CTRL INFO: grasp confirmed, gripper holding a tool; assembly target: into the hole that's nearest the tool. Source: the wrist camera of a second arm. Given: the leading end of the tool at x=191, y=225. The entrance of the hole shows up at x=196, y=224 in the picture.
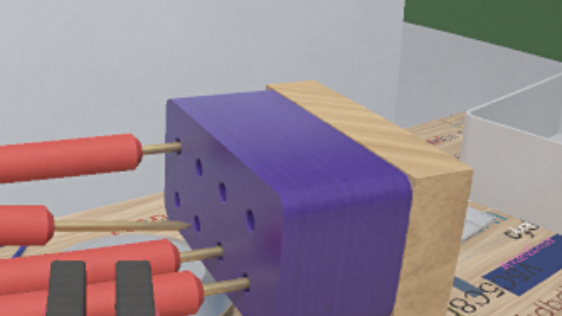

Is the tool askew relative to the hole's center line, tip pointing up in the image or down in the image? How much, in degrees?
Down, 7°
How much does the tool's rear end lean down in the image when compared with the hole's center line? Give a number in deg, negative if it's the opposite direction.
-7
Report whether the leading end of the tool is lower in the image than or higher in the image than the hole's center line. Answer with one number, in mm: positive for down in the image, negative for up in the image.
0
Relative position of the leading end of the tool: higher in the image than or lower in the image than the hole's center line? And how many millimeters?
0 mm
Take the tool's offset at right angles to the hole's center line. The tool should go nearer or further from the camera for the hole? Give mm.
Further, 3 mm.
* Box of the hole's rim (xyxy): [193, 215, 199, 232]
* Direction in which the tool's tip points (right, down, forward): [0.97, 0.04, 0.26]
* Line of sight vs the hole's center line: 71°
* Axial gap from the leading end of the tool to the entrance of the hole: 2 mm
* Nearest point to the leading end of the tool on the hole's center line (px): x=187, y=225
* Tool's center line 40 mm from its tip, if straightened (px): x=27, y=246
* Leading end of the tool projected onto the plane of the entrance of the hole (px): x=201, y=224
